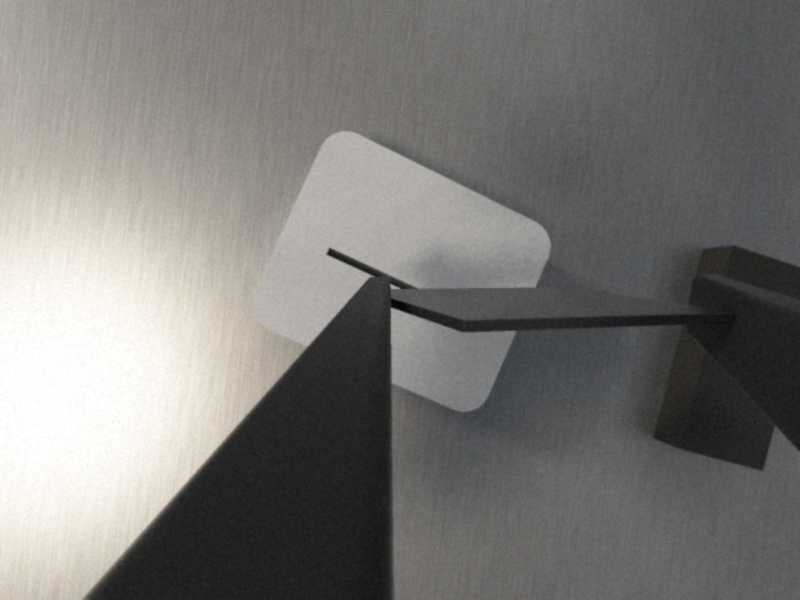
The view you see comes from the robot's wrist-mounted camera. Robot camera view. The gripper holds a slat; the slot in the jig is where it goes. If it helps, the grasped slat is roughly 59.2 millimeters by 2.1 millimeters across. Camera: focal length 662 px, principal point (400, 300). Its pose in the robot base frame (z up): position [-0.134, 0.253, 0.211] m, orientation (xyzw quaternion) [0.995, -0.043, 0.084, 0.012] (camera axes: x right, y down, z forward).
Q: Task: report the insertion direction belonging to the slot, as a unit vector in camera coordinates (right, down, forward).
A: [-0.17, -0.02, 0.99]
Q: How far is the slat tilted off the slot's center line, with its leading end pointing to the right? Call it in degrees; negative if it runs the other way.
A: -10
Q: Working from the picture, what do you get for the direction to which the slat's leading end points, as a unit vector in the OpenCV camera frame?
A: [-0.34, -0.10, 0.94]
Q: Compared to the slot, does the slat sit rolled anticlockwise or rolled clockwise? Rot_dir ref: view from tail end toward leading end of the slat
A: anticlockwise
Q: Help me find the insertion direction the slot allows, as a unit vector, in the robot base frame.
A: [0.00, 0.00, -1.00]
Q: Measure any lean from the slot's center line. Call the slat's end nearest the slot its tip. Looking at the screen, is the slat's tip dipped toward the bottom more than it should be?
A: No
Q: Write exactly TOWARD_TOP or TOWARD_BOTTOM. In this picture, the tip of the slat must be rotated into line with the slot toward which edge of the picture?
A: TOWARD_BOTTOM
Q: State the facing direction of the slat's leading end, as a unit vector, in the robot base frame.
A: [-0.17, 0.10, -0.98]
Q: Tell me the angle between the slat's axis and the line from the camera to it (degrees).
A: 26°
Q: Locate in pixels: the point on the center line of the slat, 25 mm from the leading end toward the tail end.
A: (518, 302)
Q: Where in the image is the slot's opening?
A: (414, 291)
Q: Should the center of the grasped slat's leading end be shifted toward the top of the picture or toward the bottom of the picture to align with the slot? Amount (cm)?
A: up, 0.02 cm
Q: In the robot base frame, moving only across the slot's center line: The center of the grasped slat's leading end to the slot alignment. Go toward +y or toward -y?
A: +y
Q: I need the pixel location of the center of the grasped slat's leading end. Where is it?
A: (470, 292)
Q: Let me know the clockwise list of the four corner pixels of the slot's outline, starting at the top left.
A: (329, 247), (498, 325), (495, 332), (326, 254)
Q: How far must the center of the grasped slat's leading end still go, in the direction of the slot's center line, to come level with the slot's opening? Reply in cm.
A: Unclear from nearly end-on: probably 2.10 to 4.30 cm. A side view would settle it.
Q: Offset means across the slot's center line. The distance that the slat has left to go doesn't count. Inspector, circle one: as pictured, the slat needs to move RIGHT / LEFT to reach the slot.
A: Left
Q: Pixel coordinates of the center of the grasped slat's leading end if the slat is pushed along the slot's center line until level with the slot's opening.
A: (439, 291)
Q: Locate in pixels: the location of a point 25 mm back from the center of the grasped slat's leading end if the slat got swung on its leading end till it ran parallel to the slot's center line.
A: (500, 292)
